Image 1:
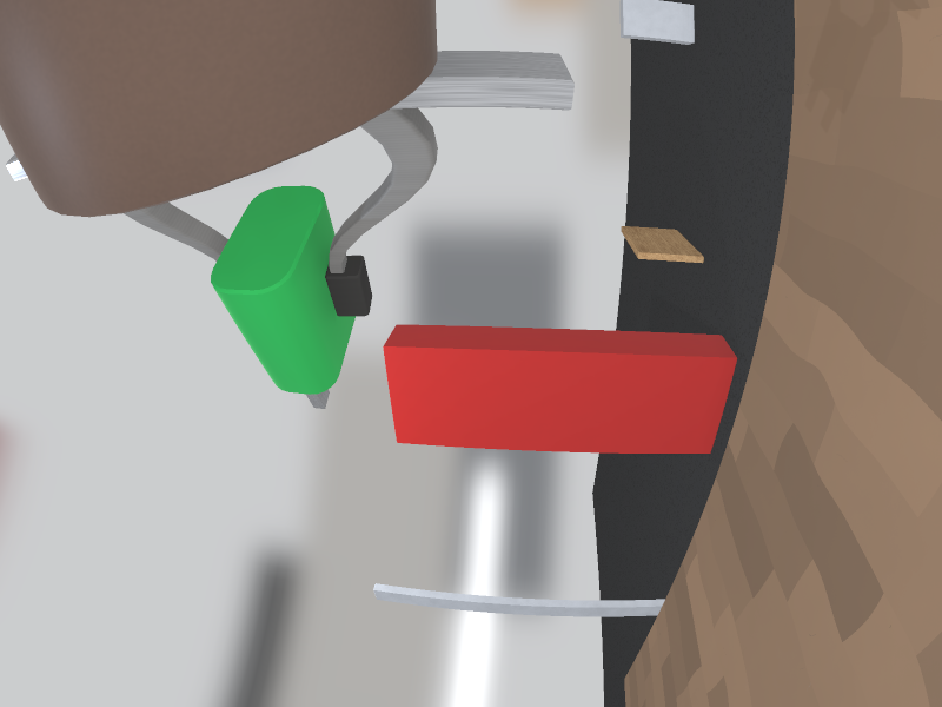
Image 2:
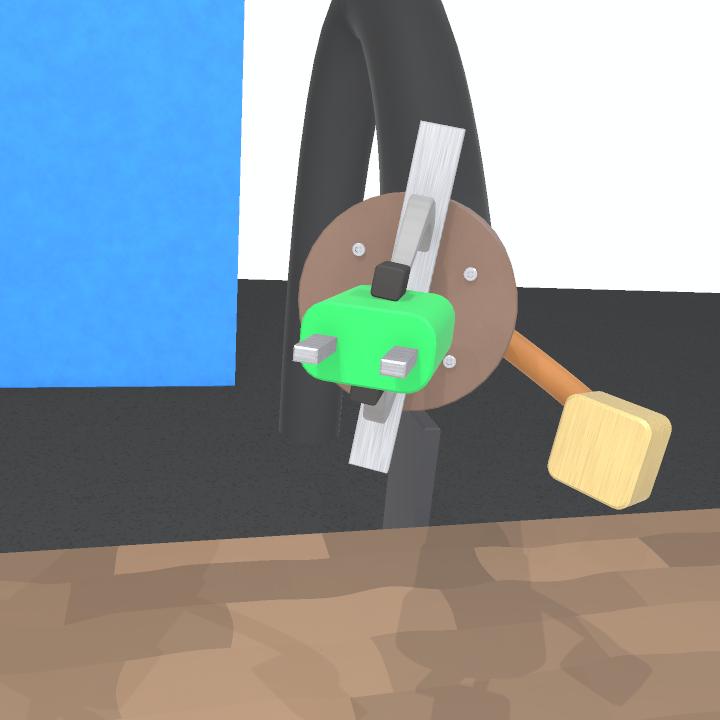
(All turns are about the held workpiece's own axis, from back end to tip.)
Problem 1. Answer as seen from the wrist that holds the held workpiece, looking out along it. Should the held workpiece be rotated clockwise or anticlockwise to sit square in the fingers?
anticlockwise
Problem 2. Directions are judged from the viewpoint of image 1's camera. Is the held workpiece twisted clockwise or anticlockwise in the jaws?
clockwise
